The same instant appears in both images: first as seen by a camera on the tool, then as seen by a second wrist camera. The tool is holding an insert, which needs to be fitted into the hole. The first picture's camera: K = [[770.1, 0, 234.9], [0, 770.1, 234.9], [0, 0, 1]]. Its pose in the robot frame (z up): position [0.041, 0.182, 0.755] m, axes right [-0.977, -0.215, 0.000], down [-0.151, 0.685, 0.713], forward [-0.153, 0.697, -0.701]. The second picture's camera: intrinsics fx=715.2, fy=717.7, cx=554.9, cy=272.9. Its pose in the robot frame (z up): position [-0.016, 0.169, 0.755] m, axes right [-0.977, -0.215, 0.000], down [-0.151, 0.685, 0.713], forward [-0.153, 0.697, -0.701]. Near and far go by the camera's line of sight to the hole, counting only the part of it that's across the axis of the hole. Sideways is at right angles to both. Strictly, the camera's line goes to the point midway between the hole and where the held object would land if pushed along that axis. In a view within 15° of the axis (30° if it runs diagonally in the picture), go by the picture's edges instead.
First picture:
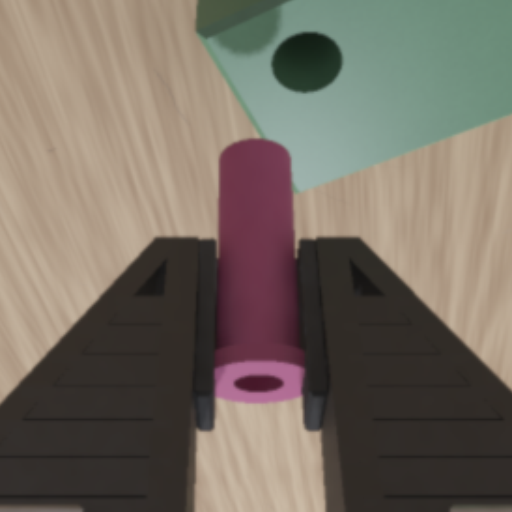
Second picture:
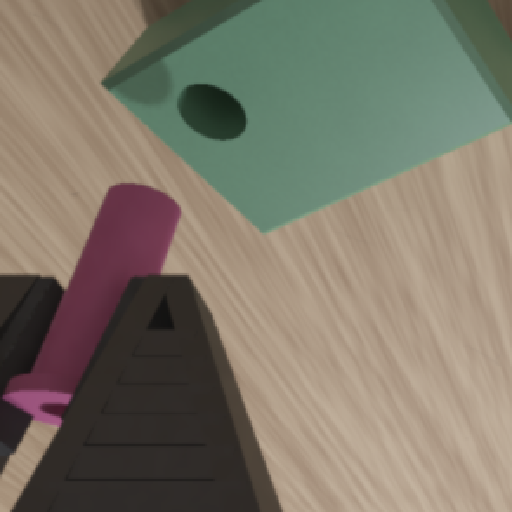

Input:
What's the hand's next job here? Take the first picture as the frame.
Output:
Tilt the insert's back end 13° toward the viewer, pivoting on its tip. Shift the insert 7.6 mm to the right and 5.4 mm toward the viewer. Then push it straight in.
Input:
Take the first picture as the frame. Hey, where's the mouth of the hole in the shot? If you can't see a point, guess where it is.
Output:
(306,63)
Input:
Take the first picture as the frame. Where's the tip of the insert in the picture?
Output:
(255,161)
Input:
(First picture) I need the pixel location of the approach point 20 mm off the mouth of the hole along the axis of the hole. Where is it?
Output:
(318,160)
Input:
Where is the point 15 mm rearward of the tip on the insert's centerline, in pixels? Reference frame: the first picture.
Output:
(256,263)
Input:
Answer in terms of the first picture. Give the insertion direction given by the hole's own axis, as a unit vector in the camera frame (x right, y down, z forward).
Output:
[0.00, -0.71, 0.70]
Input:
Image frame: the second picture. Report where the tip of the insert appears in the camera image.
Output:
(144,204)
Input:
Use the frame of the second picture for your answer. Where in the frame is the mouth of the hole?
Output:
(212,112)
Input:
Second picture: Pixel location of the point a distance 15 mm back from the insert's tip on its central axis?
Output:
(108,299)
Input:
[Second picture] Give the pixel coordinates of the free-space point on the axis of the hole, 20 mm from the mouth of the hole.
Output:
(158,203)
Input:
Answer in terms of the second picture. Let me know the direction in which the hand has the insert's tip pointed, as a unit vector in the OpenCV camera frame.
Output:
[0.00, -0.85, 0.53]
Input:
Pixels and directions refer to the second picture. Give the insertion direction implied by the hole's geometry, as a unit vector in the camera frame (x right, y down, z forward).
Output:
[0.00, -0.71, 0.70]
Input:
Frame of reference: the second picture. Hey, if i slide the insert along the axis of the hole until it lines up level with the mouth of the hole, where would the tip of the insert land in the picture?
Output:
(179,148)
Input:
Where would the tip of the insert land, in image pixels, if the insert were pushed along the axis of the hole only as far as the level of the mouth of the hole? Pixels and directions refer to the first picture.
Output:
(253,101)
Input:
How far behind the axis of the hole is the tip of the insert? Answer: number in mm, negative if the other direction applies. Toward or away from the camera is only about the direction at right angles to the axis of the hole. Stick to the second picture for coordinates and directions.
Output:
9.2
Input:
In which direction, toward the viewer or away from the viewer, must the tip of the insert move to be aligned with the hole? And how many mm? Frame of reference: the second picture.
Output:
9.2 mm toward
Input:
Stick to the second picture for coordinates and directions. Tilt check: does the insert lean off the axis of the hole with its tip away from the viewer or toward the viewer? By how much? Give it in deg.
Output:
10° toward
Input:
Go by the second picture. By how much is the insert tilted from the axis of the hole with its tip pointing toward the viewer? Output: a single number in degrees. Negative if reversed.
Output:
10
